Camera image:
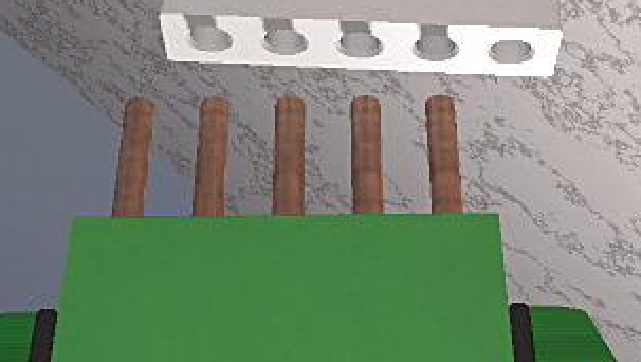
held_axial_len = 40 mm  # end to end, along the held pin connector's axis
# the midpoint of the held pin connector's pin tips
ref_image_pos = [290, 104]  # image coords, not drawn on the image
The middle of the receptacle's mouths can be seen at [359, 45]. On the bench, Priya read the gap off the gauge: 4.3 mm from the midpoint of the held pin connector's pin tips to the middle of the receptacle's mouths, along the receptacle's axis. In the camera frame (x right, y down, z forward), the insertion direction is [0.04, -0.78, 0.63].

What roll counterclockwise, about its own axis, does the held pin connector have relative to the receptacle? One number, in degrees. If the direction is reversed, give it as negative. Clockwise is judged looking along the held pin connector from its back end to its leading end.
0

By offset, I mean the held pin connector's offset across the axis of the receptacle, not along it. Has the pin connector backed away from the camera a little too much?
Yes

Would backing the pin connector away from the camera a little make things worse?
Yes

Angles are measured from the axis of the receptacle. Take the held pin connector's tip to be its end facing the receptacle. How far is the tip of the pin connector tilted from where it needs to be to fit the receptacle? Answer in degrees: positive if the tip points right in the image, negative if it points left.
-3°

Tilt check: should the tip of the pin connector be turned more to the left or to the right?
right

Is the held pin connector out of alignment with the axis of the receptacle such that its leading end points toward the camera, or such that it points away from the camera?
Away

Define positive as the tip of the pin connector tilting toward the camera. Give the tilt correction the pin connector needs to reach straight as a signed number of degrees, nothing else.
7
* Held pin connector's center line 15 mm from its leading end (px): [287, 229]
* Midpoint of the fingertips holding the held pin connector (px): [285, 328]
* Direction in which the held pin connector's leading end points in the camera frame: [-0.02, -0.70, 0.72]
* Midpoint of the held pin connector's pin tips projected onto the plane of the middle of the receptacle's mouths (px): [293, 69]
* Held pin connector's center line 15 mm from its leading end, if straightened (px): [279, 238]
